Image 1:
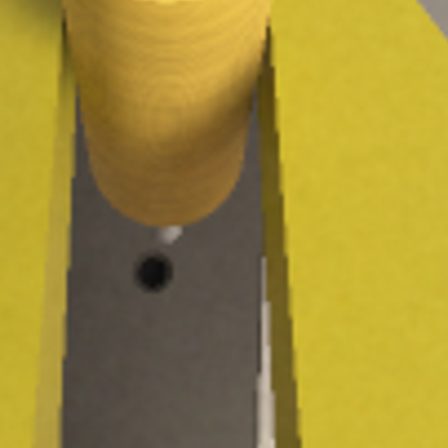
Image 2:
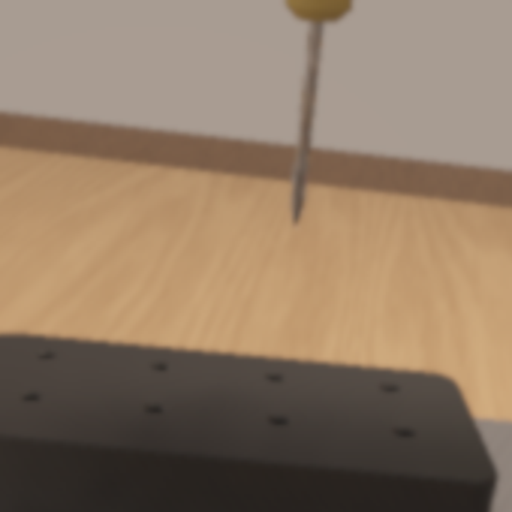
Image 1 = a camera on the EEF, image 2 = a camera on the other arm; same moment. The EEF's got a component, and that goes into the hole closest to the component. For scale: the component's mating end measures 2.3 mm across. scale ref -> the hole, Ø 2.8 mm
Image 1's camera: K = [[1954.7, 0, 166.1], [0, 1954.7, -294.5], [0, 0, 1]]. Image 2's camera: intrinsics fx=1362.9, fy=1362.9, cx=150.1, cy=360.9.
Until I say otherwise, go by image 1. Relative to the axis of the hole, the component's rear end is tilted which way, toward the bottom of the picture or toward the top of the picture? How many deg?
up, 1°
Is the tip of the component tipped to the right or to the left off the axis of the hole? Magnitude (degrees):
0°
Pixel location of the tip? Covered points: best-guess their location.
[165, 235]
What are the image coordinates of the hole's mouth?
[152, 271]
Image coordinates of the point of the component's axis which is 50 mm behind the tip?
[166, 93]
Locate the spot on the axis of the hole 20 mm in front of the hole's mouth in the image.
[151, 239]
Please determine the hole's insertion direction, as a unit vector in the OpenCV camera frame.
[0.00, 0.40, 0.92]
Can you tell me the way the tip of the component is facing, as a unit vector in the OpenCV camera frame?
[0.00, 0.41, 0.91]
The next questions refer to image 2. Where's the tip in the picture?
[294, 226]
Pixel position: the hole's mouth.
[275, 376]
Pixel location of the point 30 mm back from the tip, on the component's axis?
[315, 36]
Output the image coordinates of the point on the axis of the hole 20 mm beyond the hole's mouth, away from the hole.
[288, 260]
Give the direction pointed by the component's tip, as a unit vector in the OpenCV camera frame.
[-0.07, 0.94, 0.34]
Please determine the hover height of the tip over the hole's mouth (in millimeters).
25.4 mm
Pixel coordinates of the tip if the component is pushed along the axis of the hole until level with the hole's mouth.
[277, 374]
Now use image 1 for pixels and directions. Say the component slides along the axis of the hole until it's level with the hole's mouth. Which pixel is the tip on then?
[165, 276]
